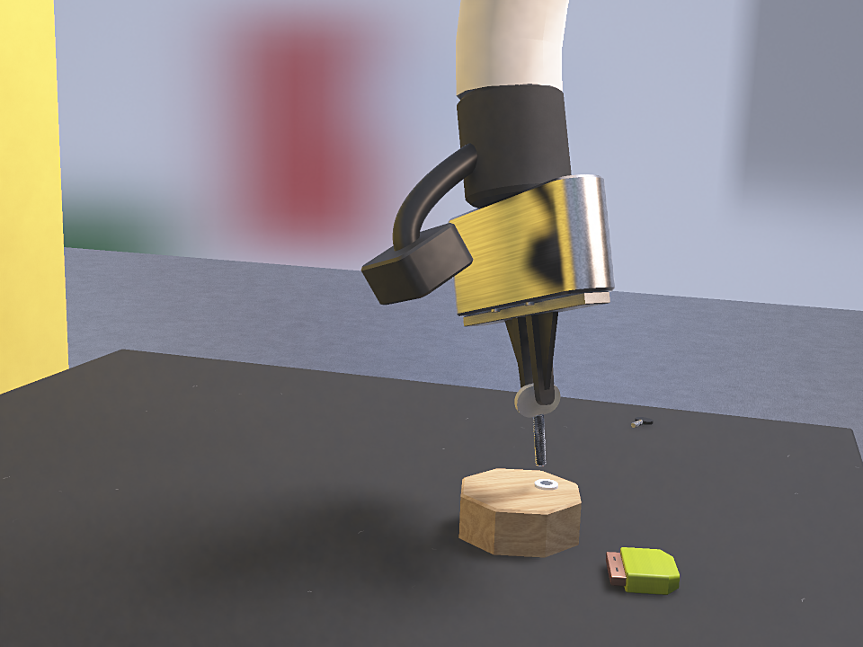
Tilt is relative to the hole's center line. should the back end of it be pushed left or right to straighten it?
right
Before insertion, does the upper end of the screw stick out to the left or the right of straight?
left
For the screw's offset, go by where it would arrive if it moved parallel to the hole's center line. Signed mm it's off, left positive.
4 mm
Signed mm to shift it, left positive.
-4 mm
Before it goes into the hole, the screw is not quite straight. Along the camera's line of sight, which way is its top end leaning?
Toward the camera
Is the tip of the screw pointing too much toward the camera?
No
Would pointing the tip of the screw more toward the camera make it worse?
No
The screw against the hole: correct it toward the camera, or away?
away
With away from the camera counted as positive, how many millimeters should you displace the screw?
3 mm
